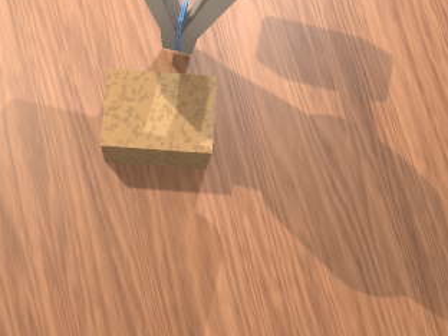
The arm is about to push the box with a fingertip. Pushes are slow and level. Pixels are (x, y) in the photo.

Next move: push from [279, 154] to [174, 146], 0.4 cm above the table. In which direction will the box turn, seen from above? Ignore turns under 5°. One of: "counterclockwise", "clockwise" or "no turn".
clockwise
